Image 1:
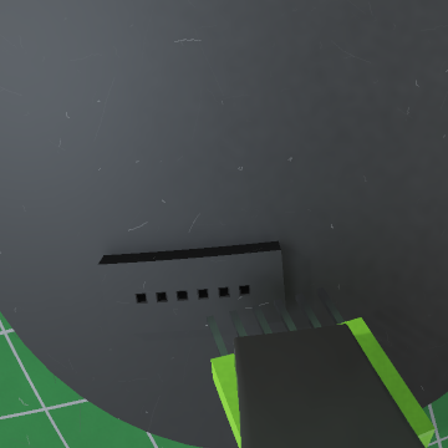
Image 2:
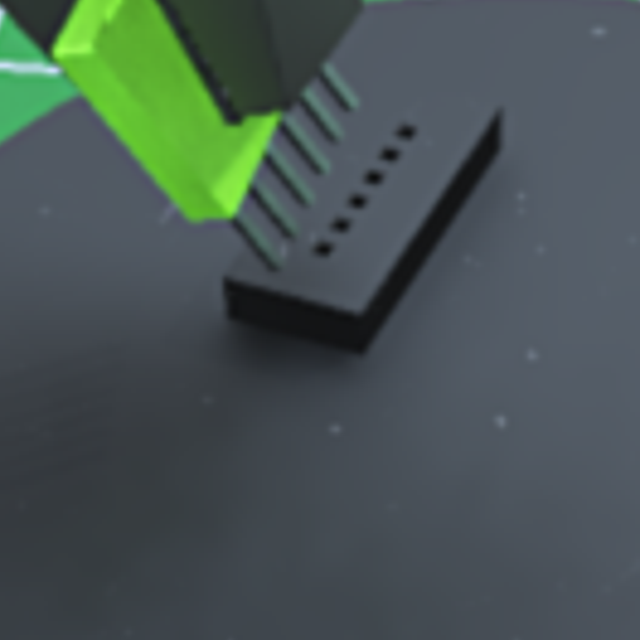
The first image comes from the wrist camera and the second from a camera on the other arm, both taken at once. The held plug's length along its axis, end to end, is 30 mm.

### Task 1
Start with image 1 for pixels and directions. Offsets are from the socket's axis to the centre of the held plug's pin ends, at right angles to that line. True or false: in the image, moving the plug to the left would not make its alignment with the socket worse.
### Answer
True
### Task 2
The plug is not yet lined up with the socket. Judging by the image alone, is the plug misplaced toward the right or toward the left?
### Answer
Toward the right
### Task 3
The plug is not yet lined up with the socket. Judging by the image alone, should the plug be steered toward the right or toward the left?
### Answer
Toward the left
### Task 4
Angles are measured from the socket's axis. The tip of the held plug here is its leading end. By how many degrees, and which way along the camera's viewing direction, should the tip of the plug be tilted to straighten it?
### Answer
22° away from the camera
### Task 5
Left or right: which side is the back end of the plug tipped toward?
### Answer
Right
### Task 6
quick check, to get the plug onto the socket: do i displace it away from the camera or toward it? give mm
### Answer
away from the camera, 2 mm
